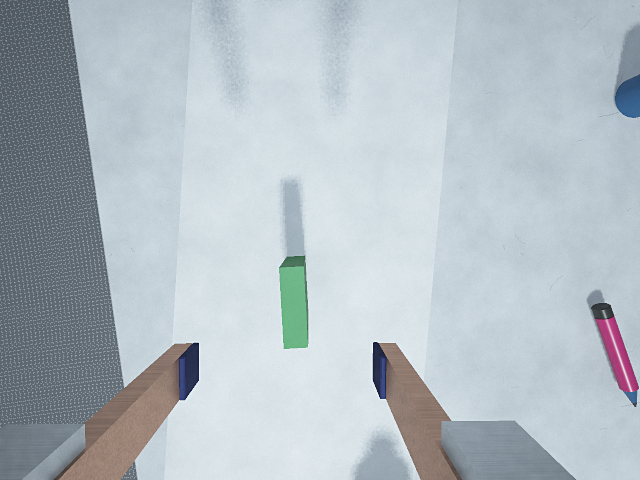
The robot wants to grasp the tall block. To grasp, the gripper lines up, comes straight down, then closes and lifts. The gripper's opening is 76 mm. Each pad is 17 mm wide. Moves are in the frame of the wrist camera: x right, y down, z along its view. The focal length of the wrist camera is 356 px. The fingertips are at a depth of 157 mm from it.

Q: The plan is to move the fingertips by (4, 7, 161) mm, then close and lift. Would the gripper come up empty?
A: No.

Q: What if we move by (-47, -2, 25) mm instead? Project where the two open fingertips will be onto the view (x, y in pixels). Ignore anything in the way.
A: (123, 341) and (273, 340)

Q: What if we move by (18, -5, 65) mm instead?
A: (264, 317) and (386, 317)

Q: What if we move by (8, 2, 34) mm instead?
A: (235, 342) and (378, 342)

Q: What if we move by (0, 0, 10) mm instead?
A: (206, 353) and (369, 353)
